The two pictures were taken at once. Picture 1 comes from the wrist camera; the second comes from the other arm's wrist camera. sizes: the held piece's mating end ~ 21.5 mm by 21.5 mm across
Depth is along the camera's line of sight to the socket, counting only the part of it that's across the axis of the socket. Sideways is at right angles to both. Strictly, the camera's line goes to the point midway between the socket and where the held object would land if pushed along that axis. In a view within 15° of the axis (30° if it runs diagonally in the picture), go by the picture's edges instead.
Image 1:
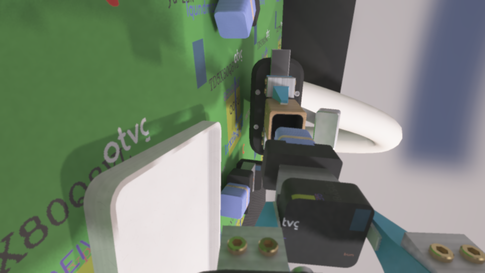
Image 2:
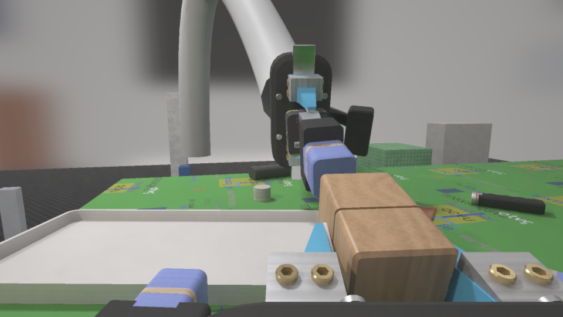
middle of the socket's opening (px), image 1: [286, 129]
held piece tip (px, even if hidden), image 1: [290, 143]
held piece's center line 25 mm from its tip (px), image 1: [296, 161]
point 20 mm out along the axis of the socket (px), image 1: [291, 138]
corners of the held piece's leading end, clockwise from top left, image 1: [276, 126], [308, 129], [303, 158], [272, 155]
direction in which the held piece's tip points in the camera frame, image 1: [0.03, -0.38, 0.92]
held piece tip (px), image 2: [334, 178]
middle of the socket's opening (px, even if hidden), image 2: [352, 203]
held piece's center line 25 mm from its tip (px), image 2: [322, 158]
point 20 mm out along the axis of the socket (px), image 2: [340, 180]
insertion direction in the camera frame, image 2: [0.06, 0.39, -0.92]
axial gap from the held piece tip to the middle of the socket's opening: 24.2 mm
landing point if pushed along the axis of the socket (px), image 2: [348, 205]
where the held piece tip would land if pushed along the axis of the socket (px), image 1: [285, 130]
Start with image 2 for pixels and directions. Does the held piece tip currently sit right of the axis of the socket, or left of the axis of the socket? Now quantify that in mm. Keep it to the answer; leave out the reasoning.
left, 1.8 mm
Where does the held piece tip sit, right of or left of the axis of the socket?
left
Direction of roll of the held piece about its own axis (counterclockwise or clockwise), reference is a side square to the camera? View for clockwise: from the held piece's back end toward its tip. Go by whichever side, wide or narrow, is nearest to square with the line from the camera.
counterclockwise
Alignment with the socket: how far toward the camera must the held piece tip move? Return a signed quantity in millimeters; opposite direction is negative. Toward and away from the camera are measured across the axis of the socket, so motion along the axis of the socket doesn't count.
0.3
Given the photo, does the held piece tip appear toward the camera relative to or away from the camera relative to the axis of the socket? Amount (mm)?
away, 0.3 mm
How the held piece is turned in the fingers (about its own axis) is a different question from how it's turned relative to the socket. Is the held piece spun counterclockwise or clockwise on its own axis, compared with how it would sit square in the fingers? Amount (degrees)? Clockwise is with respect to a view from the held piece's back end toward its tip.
clockwise, 4°
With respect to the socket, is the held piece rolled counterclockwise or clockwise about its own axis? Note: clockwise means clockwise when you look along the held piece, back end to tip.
clockwise
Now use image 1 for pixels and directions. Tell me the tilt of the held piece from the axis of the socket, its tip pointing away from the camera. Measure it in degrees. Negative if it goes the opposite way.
-1
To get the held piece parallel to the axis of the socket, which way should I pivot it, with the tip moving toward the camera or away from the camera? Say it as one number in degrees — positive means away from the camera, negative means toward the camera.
1
